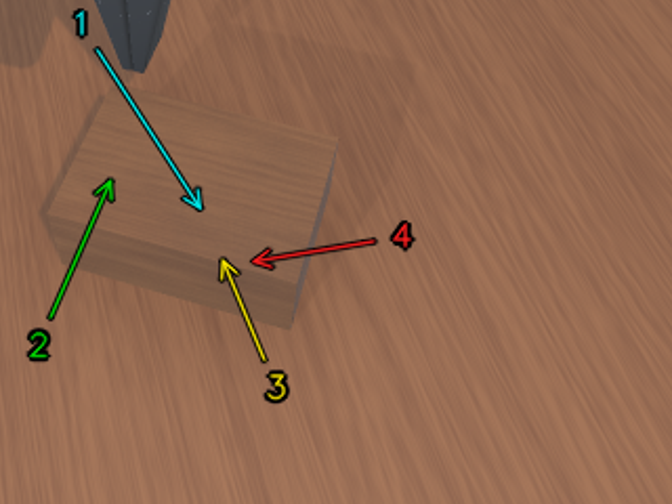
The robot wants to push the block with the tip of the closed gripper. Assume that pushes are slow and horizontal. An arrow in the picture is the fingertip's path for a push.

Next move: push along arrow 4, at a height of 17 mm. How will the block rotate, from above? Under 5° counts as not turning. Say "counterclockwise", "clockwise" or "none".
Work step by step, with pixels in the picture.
The push goes from [374, 241] to [253, 261].
In the picture, it goes mostly left.
The center of mass is at [198, 201]. Projected to the push's height, it's at [197, 196].
The push's line passes below the center of mass.
Pushing left, below the center of mass, turns it clockwise.
Answer: clockwise
